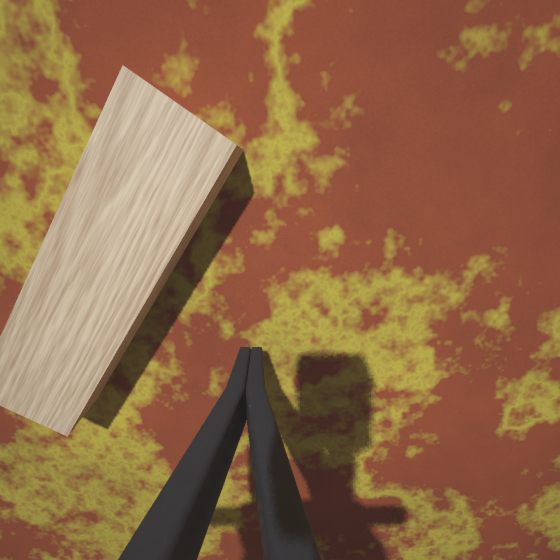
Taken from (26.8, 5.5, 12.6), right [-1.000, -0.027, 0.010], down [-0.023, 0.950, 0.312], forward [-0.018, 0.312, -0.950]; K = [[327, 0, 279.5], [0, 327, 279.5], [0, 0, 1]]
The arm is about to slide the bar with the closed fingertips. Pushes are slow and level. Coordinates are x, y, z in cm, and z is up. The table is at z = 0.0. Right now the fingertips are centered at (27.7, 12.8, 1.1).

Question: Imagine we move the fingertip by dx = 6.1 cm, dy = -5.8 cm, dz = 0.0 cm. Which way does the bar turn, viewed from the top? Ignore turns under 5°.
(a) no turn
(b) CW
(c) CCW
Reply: c
